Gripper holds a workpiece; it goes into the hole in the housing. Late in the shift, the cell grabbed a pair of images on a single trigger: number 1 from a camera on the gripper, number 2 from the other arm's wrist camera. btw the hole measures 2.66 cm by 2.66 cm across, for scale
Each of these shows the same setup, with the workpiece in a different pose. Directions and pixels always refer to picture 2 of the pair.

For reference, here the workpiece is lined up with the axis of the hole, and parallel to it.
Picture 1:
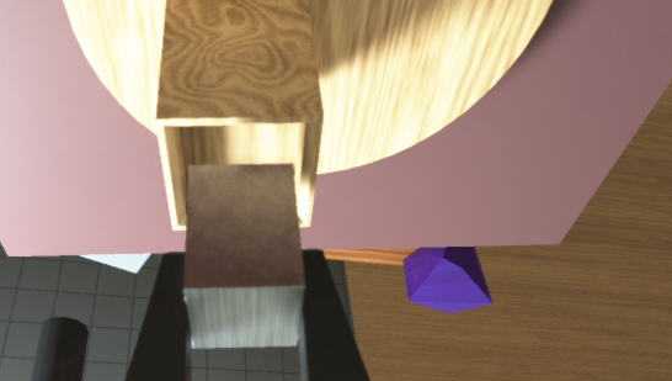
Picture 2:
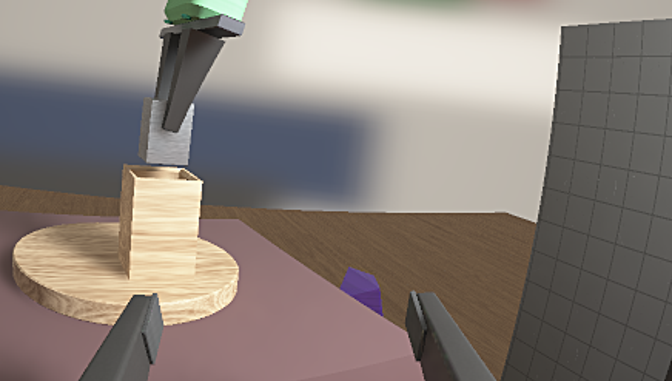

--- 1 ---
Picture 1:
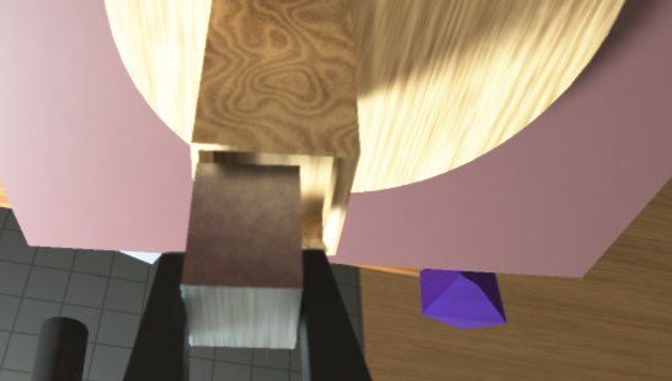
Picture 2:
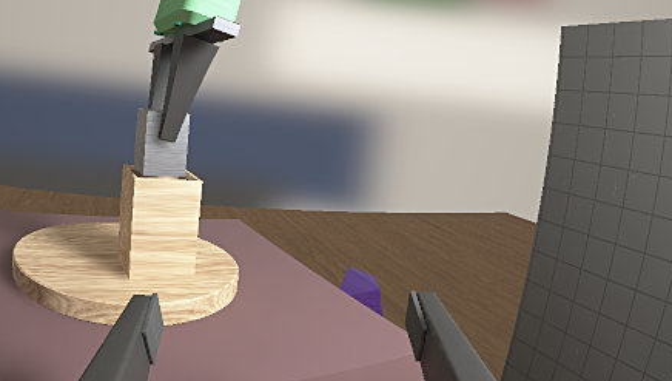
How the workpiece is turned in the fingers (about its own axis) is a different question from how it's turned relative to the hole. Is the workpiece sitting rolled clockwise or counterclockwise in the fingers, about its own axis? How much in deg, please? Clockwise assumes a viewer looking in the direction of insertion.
0°

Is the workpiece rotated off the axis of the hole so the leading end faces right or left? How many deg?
right, 1°

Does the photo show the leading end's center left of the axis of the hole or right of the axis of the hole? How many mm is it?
left, 1.2 mm
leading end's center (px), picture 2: (158, 172)
